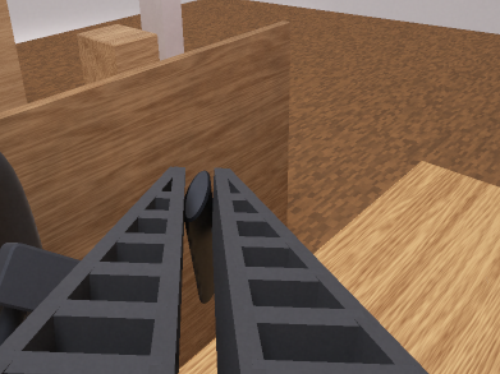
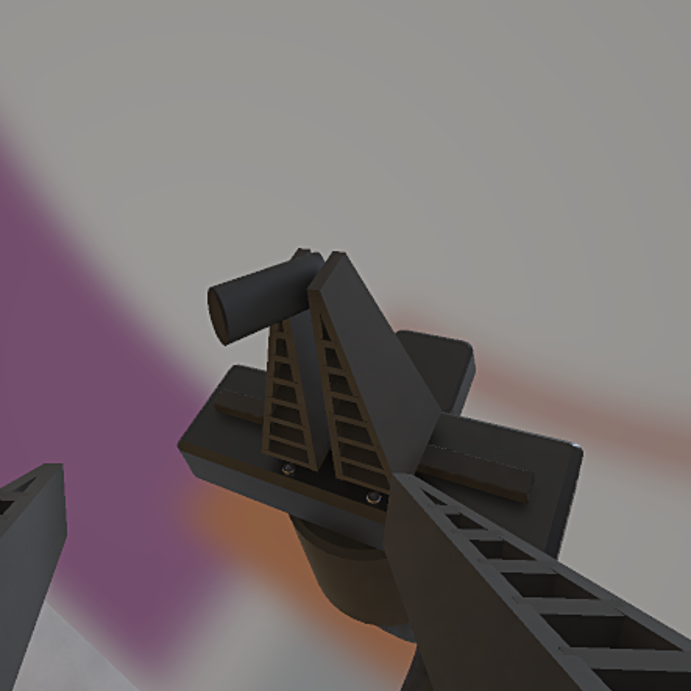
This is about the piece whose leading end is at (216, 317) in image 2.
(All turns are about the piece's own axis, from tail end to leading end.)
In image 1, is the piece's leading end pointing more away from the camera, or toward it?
Away
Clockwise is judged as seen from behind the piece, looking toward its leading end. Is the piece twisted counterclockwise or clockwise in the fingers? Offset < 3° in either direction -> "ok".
Clockwise
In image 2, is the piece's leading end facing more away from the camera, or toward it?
Toward
